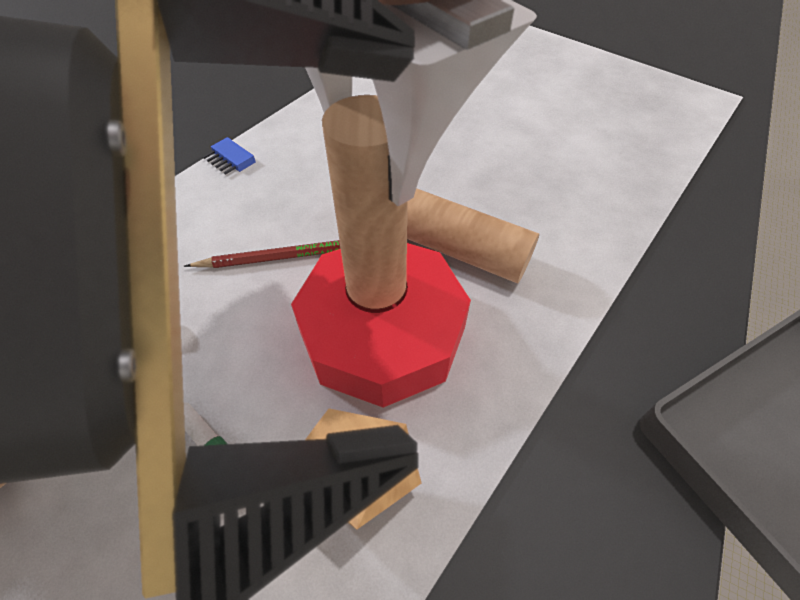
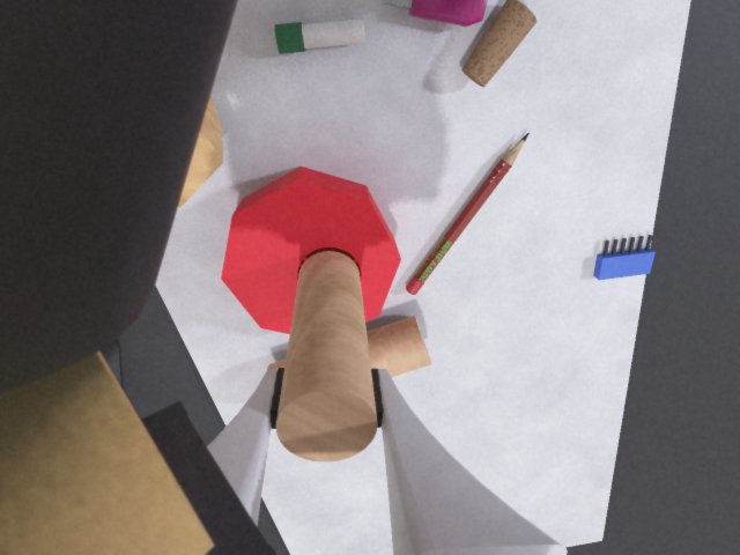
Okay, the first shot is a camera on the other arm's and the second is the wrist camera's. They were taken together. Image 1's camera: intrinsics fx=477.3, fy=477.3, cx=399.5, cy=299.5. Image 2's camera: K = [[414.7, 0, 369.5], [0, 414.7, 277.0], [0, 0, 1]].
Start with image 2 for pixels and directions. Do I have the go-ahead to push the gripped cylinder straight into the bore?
Yes. It's lined up and straight, so slide it straight in.
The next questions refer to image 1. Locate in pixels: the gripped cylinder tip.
(376, 283)
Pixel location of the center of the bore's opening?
(376, 287)
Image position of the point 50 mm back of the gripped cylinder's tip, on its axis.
(371, 213)
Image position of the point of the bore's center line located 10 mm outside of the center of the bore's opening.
(375, 275)
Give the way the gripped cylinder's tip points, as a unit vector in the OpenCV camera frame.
[0.00, 0.58, 0.81]
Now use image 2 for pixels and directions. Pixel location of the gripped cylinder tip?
(329, 278)
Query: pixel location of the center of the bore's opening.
(329, 276)
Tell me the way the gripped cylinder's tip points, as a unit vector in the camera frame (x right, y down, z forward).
[-0.08, -0.48, 0.88]
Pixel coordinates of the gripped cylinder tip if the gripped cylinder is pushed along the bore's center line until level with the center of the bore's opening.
(329, 276)
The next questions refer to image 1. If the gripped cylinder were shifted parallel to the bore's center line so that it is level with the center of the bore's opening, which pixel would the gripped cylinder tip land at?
(376, 287)
